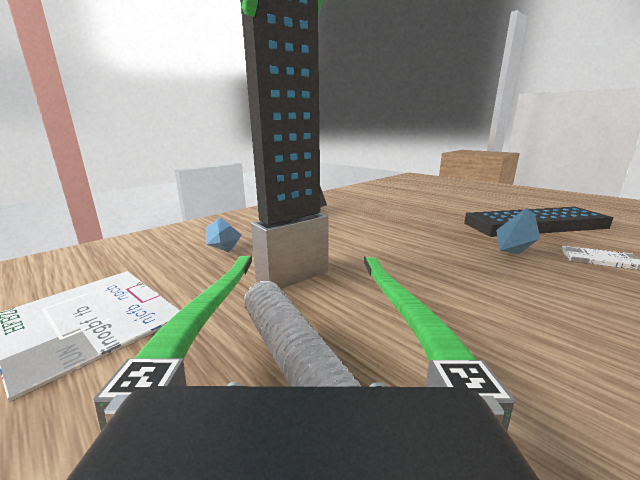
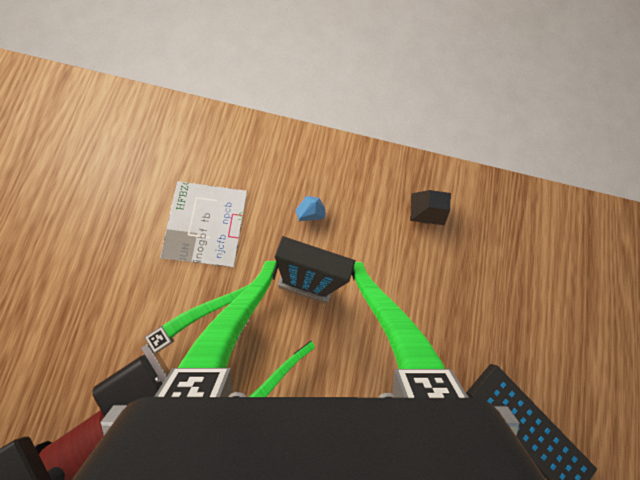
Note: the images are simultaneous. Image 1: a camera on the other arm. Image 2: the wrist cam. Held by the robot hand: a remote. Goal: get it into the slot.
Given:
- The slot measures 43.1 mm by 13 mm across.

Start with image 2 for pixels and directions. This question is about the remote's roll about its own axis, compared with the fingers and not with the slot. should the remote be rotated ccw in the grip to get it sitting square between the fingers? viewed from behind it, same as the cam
yes
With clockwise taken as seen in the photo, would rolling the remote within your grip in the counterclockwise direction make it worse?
No
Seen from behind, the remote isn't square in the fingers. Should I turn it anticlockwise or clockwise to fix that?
anticlockwise
